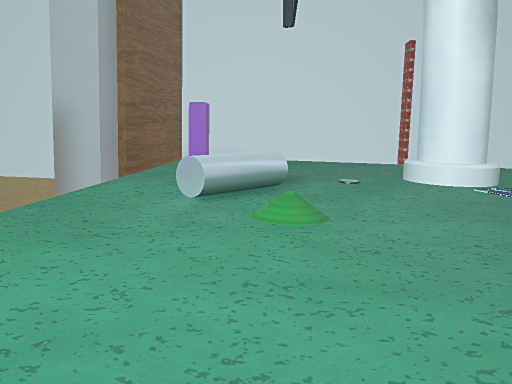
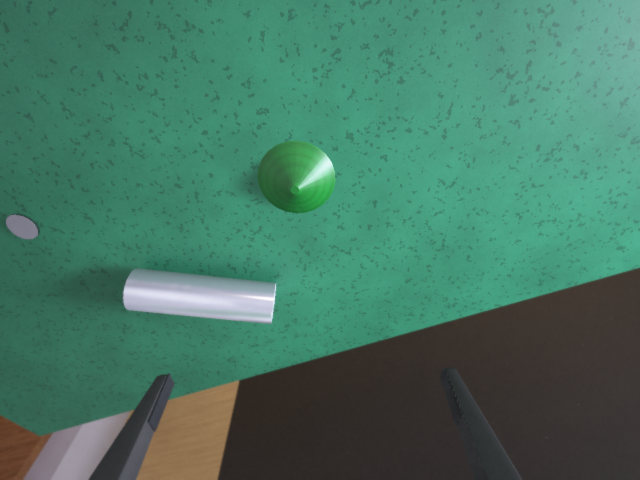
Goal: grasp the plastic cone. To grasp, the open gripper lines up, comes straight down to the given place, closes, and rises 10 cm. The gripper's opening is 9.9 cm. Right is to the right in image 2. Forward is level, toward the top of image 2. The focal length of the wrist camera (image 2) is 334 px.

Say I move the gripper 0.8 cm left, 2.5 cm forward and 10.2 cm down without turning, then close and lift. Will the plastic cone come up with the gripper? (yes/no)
no

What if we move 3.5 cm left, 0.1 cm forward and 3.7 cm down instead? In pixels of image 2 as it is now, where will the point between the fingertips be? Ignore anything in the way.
[232, 301]

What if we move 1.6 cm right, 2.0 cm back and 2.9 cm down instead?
[343, 345]

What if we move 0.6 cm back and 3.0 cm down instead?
[308, 324]

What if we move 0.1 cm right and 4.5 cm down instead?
[310, 290]

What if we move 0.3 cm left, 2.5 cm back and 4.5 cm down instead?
[303, 326]

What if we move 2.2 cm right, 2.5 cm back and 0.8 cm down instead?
[358, 392]

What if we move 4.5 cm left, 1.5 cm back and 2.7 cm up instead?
[164, 475]

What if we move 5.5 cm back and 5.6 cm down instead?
[311, 345]
